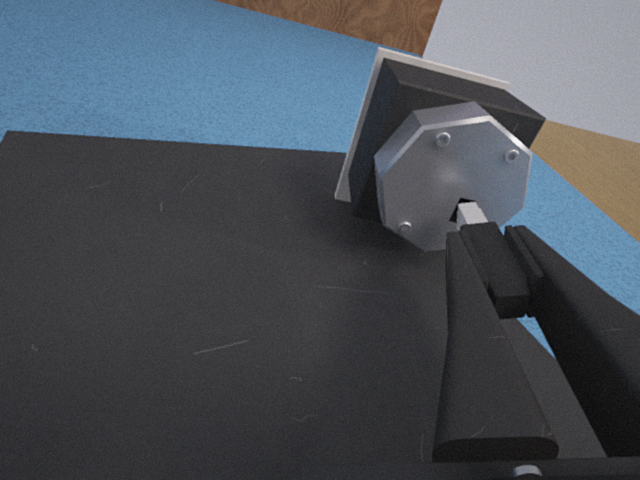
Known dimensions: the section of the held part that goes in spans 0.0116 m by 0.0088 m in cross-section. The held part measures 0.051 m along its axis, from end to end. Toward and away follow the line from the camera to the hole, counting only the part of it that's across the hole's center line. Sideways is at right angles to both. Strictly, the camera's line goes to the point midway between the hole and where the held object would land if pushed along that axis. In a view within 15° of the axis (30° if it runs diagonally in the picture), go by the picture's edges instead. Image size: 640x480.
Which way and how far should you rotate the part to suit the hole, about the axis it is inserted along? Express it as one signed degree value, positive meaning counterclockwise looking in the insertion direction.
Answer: -22°
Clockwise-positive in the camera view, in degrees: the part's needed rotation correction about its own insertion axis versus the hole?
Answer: 22°
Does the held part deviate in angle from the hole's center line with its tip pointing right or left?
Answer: Right
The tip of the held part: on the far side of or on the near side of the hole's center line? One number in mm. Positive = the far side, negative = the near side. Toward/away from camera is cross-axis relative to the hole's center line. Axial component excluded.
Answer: -4
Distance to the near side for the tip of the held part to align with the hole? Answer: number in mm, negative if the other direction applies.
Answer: -4
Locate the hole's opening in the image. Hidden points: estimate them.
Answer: [462, 211]
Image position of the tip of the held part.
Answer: [465, 214]
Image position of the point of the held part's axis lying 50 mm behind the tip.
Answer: [510, 305]
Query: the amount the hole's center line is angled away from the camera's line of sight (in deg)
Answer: 36°
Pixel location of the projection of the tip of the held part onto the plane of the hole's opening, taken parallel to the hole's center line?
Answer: [459, 203]
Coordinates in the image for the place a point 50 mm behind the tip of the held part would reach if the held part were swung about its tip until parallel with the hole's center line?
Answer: [514, 302]
